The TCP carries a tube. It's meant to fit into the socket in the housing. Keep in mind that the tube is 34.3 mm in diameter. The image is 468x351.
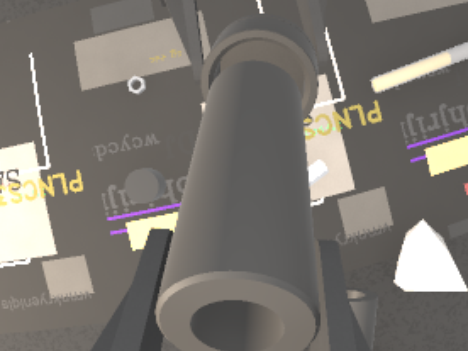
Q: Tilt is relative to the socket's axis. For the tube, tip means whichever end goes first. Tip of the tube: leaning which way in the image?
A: Left
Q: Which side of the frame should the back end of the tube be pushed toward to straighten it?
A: Left
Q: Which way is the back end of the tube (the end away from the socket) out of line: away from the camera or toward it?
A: Away from the camera
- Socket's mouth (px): (258, 86)
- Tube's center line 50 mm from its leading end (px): (247, 188)
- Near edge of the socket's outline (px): (268, 43)
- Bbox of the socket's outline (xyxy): [213, 42, 305, 127]
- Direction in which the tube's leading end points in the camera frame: [0.04, -0.42, 0.91]
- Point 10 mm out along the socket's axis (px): (256, 96)
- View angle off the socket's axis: 24°
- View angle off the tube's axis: 29°
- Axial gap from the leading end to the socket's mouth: 17.0 mm
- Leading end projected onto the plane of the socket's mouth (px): (258, 85)
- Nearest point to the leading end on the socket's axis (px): (254, 105)
